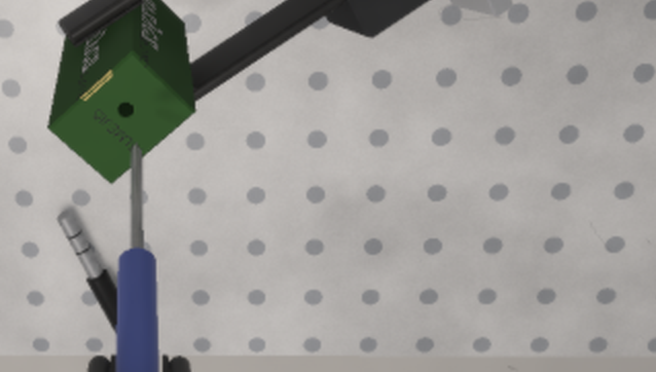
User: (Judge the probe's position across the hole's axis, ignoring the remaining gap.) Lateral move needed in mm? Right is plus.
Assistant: -2.3 mm

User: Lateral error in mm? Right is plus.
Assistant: 2.3 mm

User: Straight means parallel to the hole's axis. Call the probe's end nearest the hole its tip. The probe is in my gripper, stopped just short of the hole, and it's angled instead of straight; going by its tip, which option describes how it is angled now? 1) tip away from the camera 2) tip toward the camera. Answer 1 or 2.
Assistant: 2

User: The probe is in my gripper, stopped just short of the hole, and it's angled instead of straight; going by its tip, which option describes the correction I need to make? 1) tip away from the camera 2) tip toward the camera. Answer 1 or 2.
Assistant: 1

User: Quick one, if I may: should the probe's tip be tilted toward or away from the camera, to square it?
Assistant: Away
